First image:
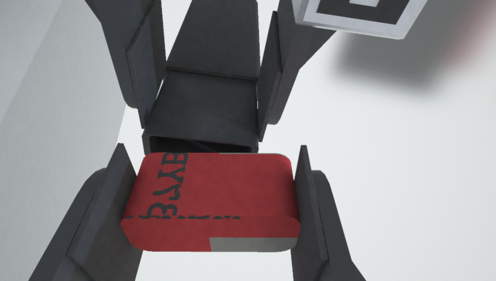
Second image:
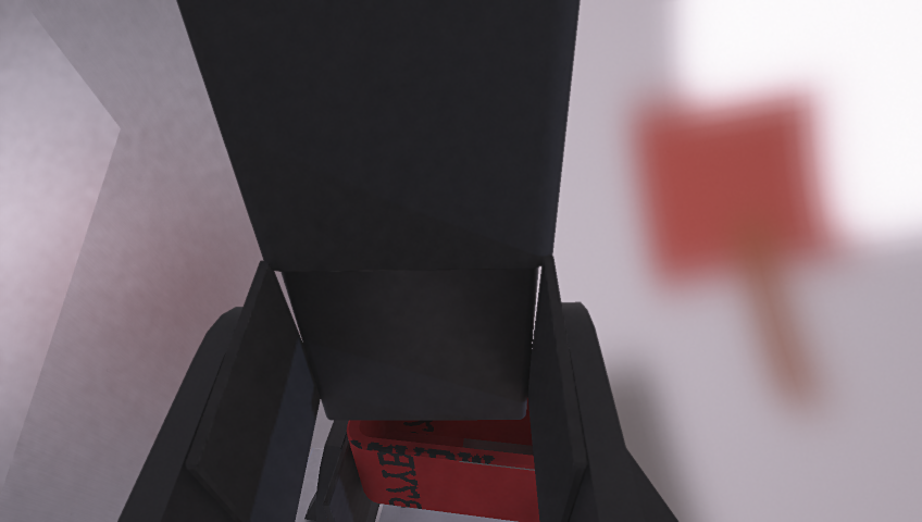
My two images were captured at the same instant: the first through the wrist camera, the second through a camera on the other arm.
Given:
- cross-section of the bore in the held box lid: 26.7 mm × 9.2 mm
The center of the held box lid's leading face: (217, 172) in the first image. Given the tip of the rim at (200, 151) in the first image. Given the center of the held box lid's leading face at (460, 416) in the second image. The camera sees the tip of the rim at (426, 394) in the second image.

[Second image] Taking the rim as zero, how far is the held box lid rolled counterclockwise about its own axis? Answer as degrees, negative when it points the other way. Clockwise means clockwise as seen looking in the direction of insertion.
8
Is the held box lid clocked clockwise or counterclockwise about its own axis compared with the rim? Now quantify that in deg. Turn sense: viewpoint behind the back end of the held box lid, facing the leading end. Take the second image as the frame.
8° counterclockwise
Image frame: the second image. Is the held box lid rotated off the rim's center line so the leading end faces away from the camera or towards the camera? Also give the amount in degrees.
1° away
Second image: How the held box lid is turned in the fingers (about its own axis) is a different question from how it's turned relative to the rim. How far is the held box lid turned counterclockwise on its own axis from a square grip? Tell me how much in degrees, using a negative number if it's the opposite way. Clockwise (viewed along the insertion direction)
0
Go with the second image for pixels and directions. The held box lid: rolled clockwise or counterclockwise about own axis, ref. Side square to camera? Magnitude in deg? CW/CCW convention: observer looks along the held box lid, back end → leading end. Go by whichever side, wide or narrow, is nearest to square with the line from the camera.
11° counterclockwise
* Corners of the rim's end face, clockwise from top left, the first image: (141, 132), (259, 145), (254, 168), (144, 157)
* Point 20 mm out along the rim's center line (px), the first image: (186, 235)
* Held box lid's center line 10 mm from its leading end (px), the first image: (214, 214)
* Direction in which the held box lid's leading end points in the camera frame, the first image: [0.00, -0.69, 0.72]
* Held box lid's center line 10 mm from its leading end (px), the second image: (463, 457)
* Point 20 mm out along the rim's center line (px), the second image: (435, 475)
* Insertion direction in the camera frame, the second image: [-0.03, -0.77, -0.64]
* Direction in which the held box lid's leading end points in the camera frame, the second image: [-0.05, -0.78, -0.63]
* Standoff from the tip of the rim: 5.2 mm
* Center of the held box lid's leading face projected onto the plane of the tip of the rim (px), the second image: (459, 392)
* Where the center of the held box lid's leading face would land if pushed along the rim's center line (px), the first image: (219, 154)
